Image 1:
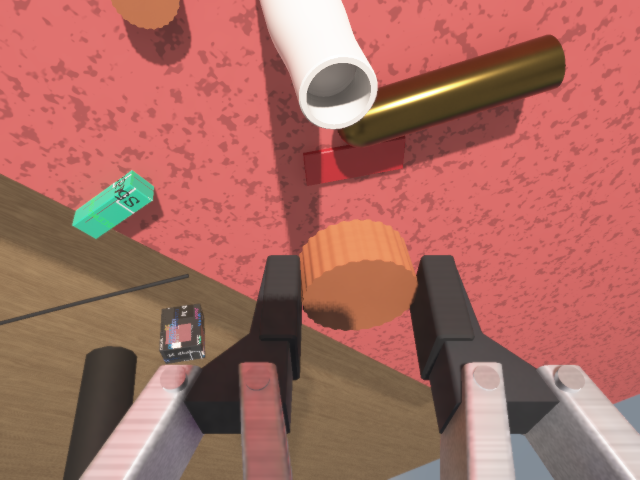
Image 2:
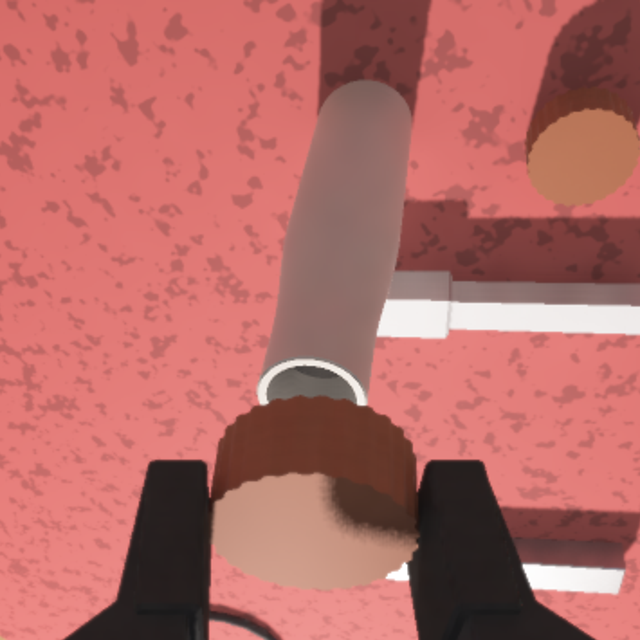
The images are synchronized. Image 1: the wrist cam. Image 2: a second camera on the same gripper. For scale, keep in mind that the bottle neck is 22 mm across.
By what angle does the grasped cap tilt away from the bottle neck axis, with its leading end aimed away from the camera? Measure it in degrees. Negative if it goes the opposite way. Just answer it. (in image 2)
-1
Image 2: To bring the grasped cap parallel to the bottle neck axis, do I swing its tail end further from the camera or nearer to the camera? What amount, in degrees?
nearer, 1°
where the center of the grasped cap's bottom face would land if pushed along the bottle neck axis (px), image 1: (323, 170)
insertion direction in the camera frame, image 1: [-0.19, -0.73, 0.66]
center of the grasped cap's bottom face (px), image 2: (315, 462)
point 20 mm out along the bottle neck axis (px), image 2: (295, 477)
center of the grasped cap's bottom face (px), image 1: (352, 258)
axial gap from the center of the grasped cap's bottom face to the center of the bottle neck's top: 36.7 mm
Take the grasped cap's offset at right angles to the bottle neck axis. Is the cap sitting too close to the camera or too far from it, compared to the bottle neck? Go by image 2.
Too close
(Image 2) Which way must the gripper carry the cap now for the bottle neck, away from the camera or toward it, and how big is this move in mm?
Away from the camera, 25.3 mm.
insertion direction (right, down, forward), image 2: [0.19, -0.73, 0.65]
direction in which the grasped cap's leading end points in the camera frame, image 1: [-0.11, -0.72, 0.69]
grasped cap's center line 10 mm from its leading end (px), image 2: (311, 521)
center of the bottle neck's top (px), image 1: (338, 95)
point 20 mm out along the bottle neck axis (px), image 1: (357, 137)
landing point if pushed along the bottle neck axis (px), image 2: (343, 300)
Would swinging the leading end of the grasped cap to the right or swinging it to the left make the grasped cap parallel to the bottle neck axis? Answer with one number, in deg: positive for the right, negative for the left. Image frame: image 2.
+5
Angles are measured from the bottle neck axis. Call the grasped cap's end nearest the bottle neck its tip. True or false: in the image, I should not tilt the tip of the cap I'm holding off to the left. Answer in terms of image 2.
True
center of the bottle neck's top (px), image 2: (311, 399)
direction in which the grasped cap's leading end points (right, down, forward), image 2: [0.11, -0.76, 0.64]
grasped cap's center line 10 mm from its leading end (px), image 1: (358, 289)
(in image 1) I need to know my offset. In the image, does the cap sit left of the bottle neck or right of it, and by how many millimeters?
Left of it, 11.6 mm
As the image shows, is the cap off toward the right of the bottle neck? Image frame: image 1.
No
